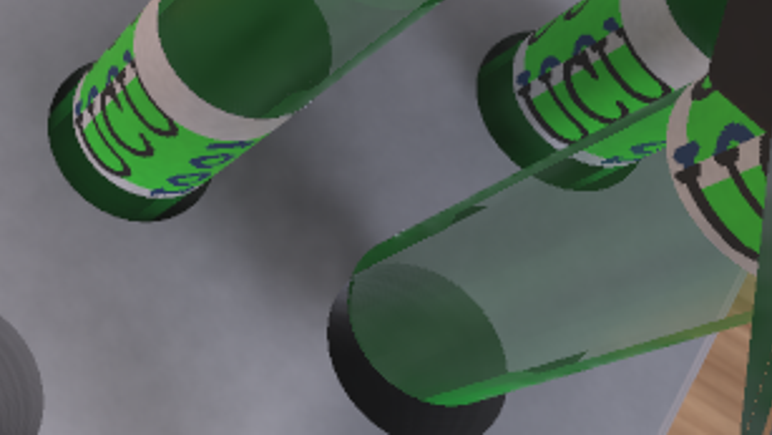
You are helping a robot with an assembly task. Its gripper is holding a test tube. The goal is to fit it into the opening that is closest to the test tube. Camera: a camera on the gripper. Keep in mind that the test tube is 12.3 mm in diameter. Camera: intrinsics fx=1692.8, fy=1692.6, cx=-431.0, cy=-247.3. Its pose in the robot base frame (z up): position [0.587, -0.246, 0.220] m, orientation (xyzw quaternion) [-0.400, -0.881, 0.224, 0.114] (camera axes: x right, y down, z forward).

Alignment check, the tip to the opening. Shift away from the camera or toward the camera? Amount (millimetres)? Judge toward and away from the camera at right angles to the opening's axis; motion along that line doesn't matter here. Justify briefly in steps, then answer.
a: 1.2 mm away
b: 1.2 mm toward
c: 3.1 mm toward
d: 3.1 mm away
Tip at [425, 320], opening at [417, 353]
Gap along the axis ≈ 9.4 mm
Pushed straight in, it lands at [371, 343]
Its miss has a component of 35.5 px toward the camera
Scale that way ≈ 11.54 px/mm
Offset = 35.5 / 11.54 = 3.1 mm
=> d

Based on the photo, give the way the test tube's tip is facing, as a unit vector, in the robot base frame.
[-0.02, 0.01, -1.00]

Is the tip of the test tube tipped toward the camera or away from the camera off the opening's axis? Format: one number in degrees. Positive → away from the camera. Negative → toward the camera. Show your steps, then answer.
If it were straight, the test tube would be seen about 29° from end-on
It's seen about 27° from end-on
Its back end leans 29 - 27 = 2° toward the camera, so its tip points away from the camera
=> 2

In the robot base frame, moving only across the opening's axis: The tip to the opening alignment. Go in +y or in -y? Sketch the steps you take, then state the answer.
Move down in the image ≈ 1.9 mm, along [0.50, 0.87, 0.00]
Move away from the camera ≈ 3.1 mm, along [-0.87, 0.50, 0.00]
y: 1.9 × 0.87 + 3.1 × 0.5 = 3.2 mm
=> +y

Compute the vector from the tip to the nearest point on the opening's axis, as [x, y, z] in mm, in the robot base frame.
[-1.7, 3.2, 0.0]

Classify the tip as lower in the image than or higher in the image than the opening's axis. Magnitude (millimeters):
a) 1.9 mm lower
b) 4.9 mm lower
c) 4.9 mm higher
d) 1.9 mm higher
d

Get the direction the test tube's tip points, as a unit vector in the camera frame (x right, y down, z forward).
[0.00, 0.47, 0.88]

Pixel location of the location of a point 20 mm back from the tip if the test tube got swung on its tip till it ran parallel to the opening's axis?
[568, 261]
